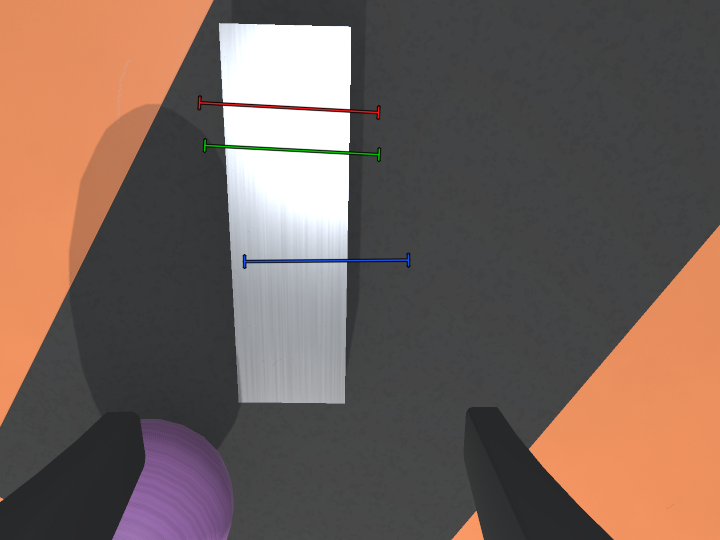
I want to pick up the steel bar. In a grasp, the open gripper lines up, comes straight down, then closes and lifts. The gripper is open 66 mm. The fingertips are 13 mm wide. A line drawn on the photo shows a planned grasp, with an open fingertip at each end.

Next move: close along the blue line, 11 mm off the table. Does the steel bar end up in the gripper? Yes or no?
No
